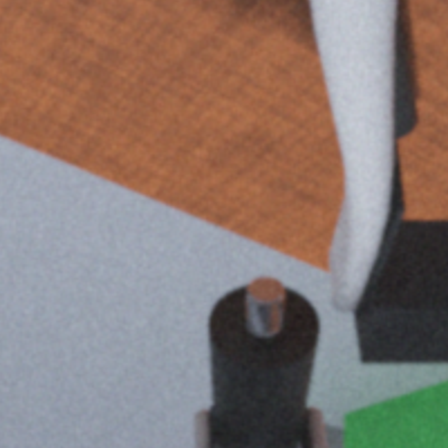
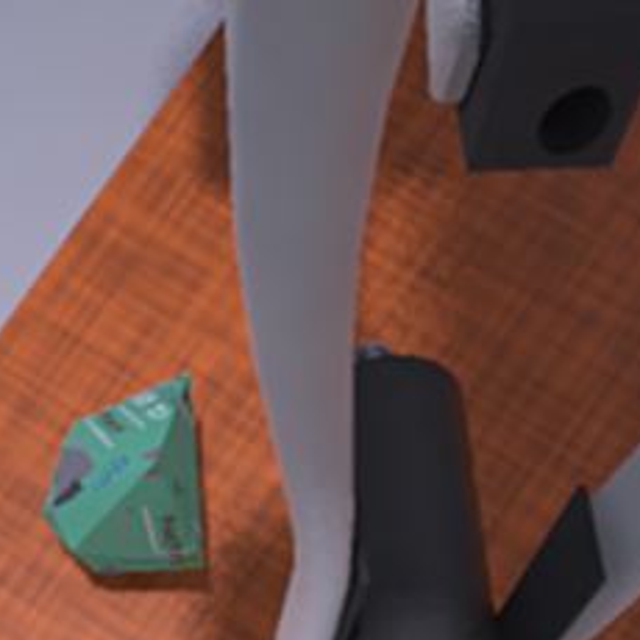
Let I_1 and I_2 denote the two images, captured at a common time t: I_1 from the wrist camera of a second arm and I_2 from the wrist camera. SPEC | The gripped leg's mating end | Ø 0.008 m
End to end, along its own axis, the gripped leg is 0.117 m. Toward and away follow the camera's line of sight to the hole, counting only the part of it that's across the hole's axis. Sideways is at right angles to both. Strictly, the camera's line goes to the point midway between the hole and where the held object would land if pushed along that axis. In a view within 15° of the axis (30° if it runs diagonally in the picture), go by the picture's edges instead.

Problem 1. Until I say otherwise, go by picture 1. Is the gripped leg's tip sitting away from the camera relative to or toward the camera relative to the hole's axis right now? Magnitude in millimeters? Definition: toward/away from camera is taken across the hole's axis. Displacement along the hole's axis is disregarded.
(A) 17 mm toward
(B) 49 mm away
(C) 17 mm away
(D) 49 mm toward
C
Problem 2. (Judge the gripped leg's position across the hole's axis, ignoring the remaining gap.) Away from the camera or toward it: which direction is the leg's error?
Away from the camera.
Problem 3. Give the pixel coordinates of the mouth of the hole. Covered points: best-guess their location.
(416, 321)
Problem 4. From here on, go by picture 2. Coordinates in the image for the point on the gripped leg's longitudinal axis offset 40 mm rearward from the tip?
(396, 589)
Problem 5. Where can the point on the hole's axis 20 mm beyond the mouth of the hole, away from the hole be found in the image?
(600, 230)
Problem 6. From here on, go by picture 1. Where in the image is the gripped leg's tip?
(266, 288)
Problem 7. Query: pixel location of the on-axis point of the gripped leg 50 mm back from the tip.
(257, 421)
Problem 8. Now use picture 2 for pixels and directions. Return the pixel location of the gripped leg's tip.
(366, 362)
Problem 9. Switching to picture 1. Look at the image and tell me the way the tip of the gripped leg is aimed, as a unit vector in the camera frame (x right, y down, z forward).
[-0.04, -0.60, -0.80]
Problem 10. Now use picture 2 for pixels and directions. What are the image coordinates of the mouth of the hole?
(574, 121)
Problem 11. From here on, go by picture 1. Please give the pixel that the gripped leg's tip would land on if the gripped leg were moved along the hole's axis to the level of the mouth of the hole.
(271, 229)
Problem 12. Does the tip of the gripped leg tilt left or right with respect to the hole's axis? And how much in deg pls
Left, 1.0°
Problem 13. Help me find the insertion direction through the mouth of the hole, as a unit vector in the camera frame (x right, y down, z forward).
[-0.02, -0.60, -0.80]
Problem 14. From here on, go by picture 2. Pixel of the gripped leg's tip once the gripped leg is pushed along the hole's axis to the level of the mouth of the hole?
(357, 281)
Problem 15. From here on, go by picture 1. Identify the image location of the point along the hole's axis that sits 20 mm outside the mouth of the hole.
(394, 389)
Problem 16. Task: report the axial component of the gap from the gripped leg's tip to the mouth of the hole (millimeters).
16 mm
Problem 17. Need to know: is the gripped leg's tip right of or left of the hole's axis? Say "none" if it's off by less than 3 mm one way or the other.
Left
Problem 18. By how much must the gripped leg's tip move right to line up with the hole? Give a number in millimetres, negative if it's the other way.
+29
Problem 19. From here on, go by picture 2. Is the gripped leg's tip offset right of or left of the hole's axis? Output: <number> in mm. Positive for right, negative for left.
-31
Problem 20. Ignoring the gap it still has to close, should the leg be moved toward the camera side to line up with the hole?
Yes
